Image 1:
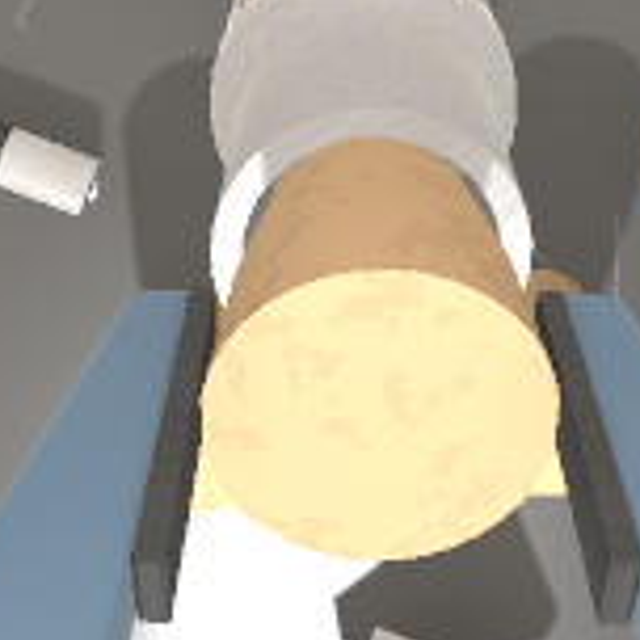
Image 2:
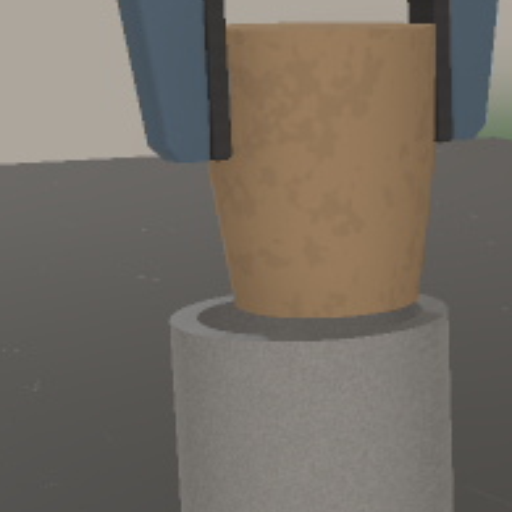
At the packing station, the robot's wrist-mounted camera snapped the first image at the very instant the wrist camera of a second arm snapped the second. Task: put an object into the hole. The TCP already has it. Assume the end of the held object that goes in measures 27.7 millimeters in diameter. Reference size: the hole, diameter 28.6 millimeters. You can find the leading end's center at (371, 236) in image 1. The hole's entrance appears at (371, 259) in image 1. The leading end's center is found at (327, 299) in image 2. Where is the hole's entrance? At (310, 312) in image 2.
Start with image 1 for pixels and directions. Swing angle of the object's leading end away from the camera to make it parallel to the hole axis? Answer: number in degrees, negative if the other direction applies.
0

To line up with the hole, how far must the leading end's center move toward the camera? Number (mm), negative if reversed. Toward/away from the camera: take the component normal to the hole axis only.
-3.9

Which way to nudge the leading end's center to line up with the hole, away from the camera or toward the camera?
Away

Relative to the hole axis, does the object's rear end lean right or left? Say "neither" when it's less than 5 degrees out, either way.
neither
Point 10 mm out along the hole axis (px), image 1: (374, 305)
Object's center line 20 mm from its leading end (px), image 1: (375, 335)
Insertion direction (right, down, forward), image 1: [0.04, -0.36, 0.93]
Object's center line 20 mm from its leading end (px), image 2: (321, 142)
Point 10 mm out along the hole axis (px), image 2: (307, 235)
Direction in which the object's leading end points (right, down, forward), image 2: [0.00, 0.98, 0.20]
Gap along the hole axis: 2.2 mm
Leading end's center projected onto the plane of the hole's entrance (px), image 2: (328, 316)
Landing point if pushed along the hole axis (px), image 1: (370, 227)
